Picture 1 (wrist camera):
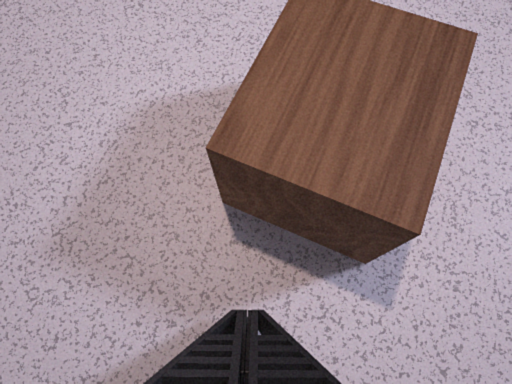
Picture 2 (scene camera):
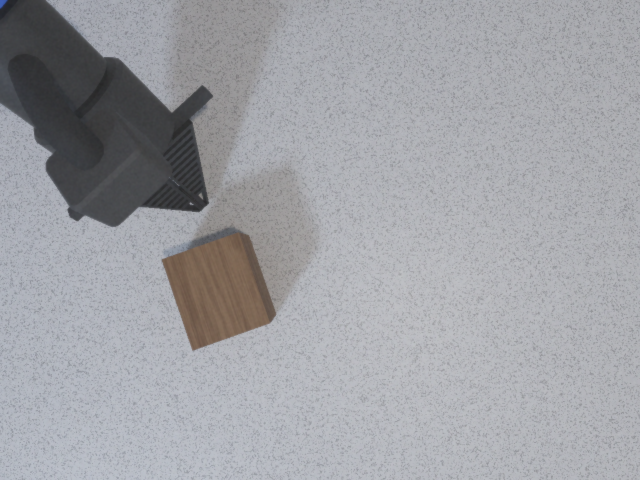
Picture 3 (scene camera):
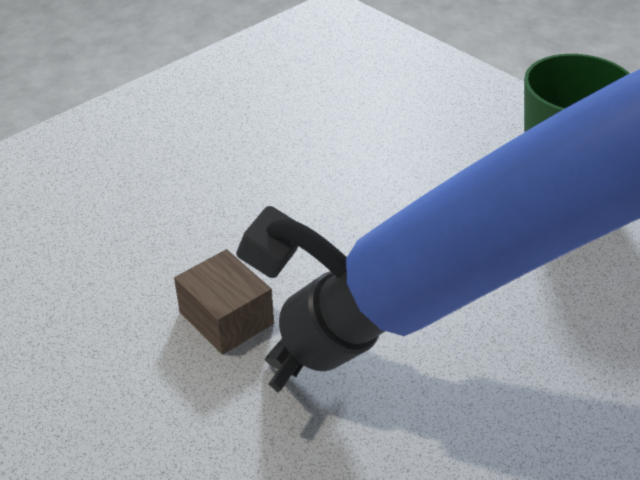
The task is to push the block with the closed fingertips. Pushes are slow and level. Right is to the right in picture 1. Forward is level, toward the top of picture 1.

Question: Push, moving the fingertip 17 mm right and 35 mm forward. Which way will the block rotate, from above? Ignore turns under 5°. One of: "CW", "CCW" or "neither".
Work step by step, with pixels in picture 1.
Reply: The push goes from (247, 319) to (301, 199).
In picture 1, it goes mostly up.
The center of mass is at (334, 128). Projected to the push's height, it's at (325, 151).
The push's line passes through the center of mass.
Pushing up, through the center of mass, slides it with almost no turn.
Answer: neither

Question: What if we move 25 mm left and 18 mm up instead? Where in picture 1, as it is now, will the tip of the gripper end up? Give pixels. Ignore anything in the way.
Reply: (136, 318)
